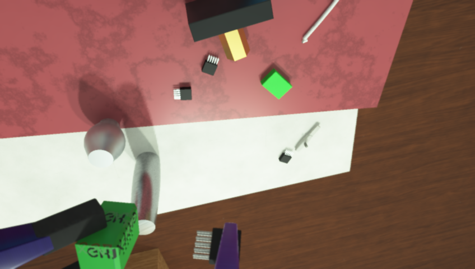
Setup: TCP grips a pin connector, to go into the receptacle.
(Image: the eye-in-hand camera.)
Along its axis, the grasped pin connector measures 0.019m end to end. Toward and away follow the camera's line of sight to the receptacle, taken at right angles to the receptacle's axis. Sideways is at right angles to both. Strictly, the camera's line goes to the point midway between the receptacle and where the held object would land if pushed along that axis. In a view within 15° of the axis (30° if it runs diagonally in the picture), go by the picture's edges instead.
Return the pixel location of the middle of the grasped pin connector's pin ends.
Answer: x=195, y=244

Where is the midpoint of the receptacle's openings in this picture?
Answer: x=128, y=241

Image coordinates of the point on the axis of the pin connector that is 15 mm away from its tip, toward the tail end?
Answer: x=229, y=247

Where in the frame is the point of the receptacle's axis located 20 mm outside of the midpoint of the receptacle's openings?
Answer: x=174, y=245

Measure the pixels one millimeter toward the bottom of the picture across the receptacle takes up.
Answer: 2.5

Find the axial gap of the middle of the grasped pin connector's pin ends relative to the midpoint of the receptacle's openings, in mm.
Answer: 29.0 mm

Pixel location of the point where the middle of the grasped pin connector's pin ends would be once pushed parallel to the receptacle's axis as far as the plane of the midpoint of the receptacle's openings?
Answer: x=128, y=238

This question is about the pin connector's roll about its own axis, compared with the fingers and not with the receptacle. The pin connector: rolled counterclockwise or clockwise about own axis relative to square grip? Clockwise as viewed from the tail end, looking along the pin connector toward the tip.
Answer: counterclockwise

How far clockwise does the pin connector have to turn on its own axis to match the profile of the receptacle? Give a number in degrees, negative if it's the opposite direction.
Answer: 22

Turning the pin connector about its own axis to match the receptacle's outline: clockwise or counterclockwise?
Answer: clockwise

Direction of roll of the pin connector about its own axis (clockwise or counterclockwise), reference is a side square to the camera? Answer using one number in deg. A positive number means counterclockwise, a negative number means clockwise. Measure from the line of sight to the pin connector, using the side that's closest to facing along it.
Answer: -20
